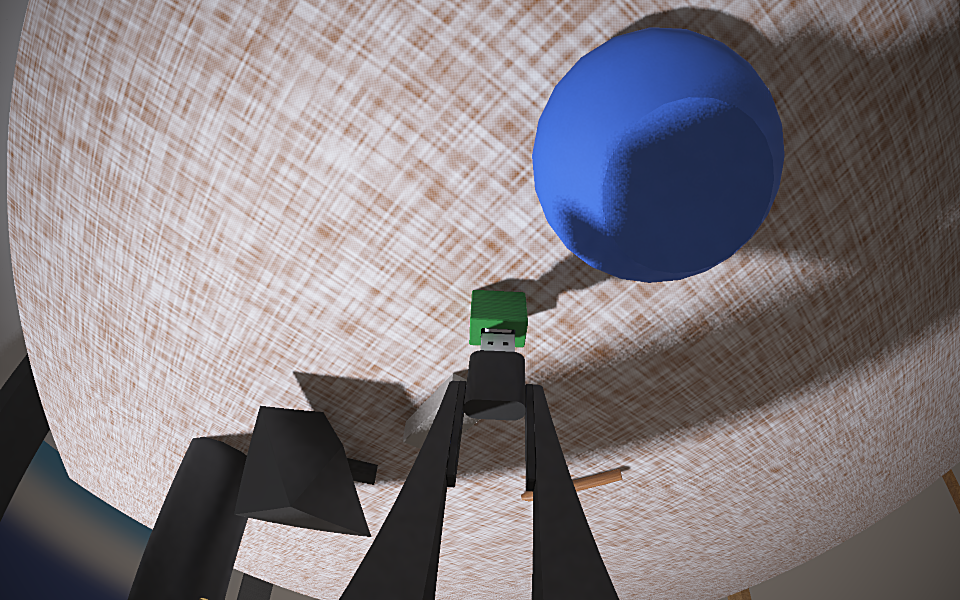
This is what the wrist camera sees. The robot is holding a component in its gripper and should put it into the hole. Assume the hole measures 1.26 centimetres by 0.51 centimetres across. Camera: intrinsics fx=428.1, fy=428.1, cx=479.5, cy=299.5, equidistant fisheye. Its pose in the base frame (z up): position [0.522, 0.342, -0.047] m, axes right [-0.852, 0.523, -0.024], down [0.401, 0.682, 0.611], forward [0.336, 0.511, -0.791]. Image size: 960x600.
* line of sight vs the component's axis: 38 degrees

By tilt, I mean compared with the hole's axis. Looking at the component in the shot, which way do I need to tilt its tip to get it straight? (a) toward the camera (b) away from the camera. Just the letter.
a

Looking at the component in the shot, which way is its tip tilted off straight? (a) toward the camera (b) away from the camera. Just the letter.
b
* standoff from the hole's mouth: 2.1 mm
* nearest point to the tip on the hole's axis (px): (498, 337)
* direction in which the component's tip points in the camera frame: [0.06, -0.54, 0.84]

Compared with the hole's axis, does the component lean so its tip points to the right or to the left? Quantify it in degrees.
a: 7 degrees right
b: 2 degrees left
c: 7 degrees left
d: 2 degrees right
d

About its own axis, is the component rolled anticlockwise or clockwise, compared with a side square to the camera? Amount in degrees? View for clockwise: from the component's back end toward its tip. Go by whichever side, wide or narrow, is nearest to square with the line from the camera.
0 degrees

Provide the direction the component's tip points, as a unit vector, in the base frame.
[0.01, 0.09, -1.00]

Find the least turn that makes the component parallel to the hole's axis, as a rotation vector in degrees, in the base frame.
[-5, 1, 0]
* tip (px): (498, 338)

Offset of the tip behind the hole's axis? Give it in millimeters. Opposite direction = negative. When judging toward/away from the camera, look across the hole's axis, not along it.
0.3
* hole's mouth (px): (498, 333)

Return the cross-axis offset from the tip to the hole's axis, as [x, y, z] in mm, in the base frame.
[-0.1, -0.2, 0.0]
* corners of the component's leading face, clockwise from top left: (481, 332), (515, 334), (514, 344), (481, 342)
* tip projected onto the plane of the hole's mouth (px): (498, 334)
